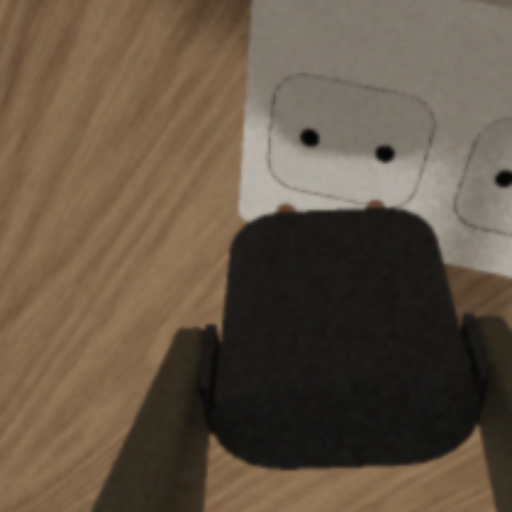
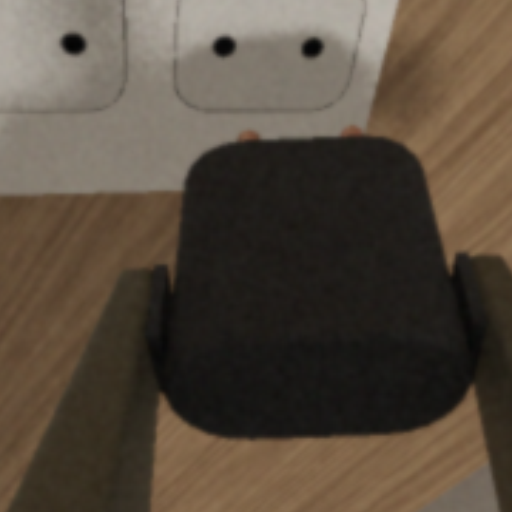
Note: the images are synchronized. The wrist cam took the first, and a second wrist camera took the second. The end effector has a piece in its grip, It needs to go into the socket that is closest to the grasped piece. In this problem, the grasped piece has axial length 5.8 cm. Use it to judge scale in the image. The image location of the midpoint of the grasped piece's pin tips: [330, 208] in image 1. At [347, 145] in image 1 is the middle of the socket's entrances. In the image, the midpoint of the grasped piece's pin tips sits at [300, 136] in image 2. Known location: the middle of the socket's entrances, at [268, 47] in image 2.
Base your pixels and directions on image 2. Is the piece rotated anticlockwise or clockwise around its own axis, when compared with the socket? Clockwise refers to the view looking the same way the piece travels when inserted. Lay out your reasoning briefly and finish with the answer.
Across its leading end, its midline runs from [237, 138] to [362, 133]
Matched to the socket, that would run from [237, 129] to [361, 142]
So it's rolled about 10° anticlockwise
Answer: Anticlockwise
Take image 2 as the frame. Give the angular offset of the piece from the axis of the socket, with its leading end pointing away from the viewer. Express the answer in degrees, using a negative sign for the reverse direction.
4
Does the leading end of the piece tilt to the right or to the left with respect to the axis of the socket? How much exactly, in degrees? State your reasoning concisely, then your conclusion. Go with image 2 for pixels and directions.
Leading end at [300, 136]
50 mm back along its center line: [314, 345]
If it were straight, that would be at [379, 342]
The difference has a component of 61.0 px to the left
At about 7.1 px/mm, that's 61.0 / 7.1 = 8.6 mm
Its back end leans asin(8.6 / 50) = 10° that way, so its leading end points to the right
Answer: 10 degrees right
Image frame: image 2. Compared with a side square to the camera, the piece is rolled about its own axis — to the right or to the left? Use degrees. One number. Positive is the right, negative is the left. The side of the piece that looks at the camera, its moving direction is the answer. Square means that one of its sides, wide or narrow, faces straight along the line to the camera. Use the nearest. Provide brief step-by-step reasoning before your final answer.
Across its leading end, its midline runs from [237, 138] to [362, 133]
Square to the camera, that would run from [238, 140] to [362, 131]
So it's rolled about 2° to the right
Answer: 2
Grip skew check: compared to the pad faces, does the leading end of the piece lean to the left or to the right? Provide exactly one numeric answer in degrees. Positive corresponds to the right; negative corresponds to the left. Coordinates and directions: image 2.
0
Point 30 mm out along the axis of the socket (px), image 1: [329, 214]
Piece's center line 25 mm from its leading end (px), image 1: [335, 285]
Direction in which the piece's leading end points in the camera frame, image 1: [-0.02, -0.73, 0.69]
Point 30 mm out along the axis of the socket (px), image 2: [301, 130]
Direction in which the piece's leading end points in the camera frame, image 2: [-0.02, -0.73, 0.69]
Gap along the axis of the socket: 29.8 mm
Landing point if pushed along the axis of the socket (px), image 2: [268, 53]
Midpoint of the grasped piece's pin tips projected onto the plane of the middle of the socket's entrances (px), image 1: [347, 140]
